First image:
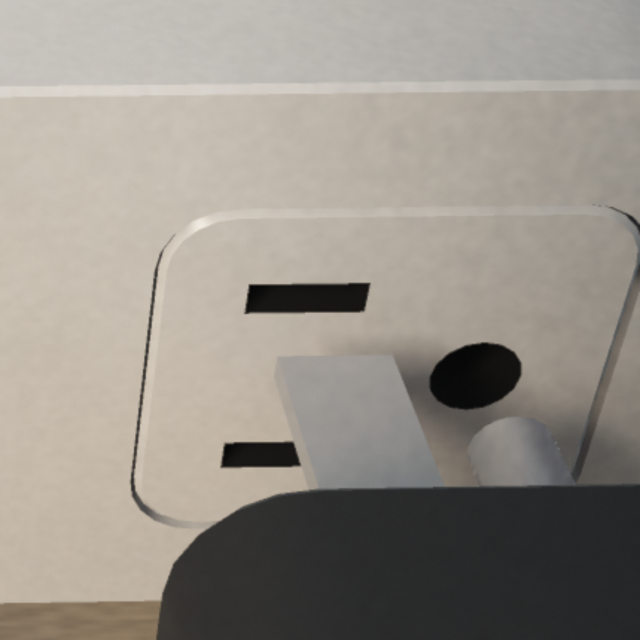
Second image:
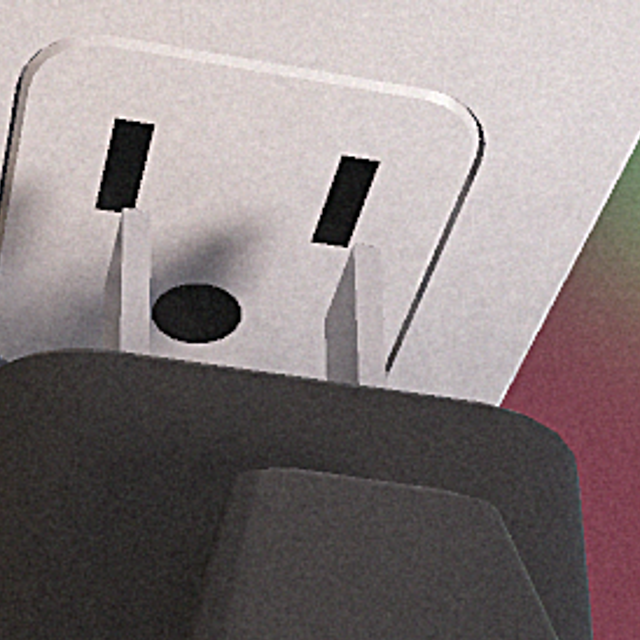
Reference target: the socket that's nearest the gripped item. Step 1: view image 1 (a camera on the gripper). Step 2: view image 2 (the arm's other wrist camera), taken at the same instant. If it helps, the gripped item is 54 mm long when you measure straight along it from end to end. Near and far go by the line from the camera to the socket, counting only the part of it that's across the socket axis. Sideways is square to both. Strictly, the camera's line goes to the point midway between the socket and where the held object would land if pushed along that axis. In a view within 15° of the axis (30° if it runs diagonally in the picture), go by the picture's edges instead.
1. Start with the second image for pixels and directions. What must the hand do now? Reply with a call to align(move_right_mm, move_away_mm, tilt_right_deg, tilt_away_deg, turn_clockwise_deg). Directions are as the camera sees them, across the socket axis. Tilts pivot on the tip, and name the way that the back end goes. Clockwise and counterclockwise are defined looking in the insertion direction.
align(-0.2, -0.1, 0, 0, 0)
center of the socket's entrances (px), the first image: (377, 377)
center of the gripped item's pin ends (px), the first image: (404, 442)
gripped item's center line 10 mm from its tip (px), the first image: (458, 582)
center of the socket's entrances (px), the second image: (216, 247)
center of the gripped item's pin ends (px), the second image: (221, 322)
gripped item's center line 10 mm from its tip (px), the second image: (221, 465)
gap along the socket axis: 5.5 mm
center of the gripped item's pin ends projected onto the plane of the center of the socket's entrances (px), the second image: (221, 248)
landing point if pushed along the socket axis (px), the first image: (378, 374)
